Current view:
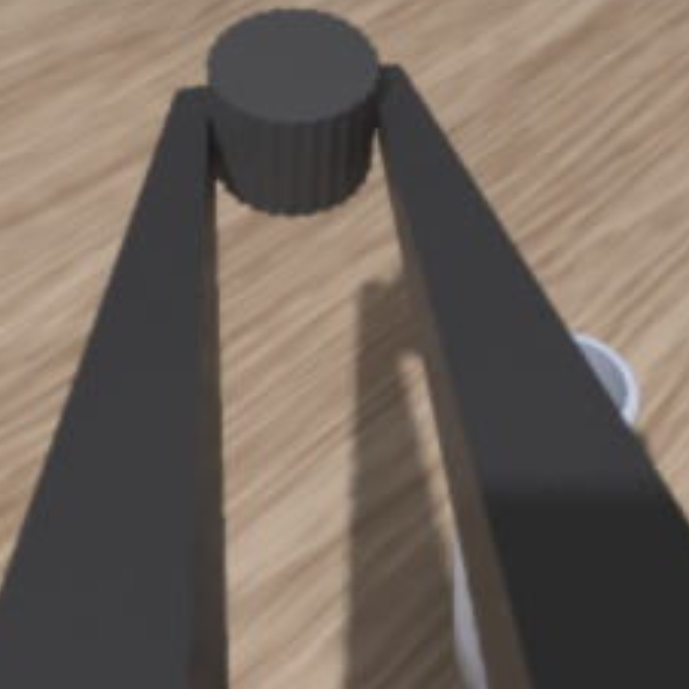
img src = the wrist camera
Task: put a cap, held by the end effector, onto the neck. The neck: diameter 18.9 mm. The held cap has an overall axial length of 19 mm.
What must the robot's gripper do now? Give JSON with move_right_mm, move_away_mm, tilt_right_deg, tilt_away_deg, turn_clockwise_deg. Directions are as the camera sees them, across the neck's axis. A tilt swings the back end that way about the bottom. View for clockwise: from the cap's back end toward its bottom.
{"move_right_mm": 40.1, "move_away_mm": -17.2, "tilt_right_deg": -6, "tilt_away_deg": 5, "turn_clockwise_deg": 0}
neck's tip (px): (571, 383)
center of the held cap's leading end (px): (292, 154)
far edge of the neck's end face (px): (563, 330)
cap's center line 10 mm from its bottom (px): (292, 106)
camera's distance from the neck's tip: 15.9 cm
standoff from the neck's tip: 29 mm
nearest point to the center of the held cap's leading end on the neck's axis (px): (585, 244)
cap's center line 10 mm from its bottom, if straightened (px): (285, 102)
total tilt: 8°
